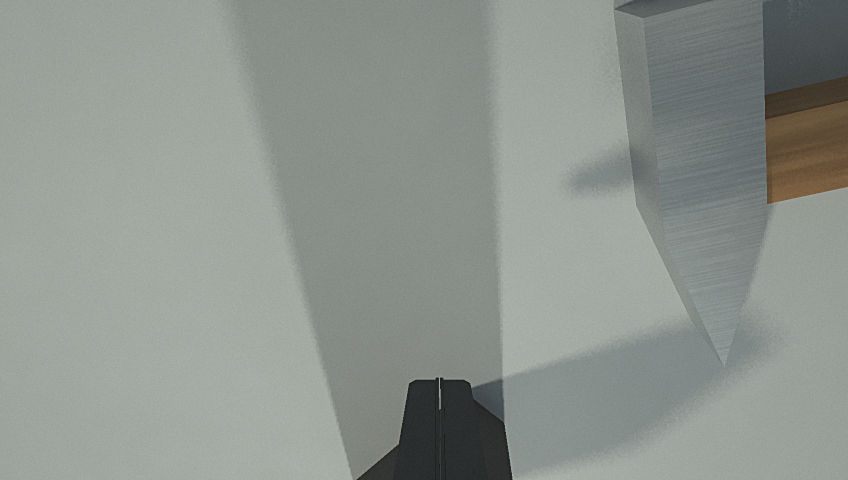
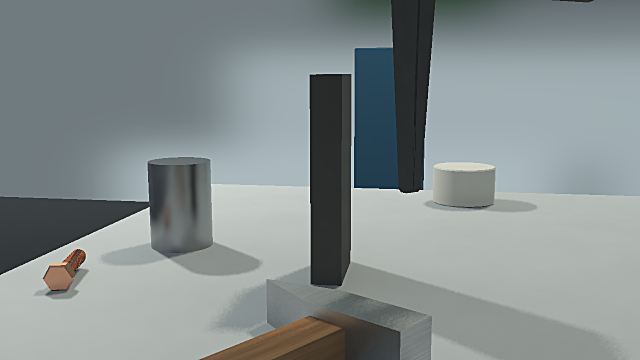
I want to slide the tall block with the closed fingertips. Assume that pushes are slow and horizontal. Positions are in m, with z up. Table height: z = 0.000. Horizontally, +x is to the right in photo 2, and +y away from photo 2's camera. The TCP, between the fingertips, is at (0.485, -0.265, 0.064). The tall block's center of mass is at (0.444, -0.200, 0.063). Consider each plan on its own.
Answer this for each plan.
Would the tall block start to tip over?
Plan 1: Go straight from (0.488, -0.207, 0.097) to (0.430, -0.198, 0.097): Yes.
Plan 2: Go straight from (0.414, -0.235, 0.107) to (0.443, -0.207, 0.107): Yes.
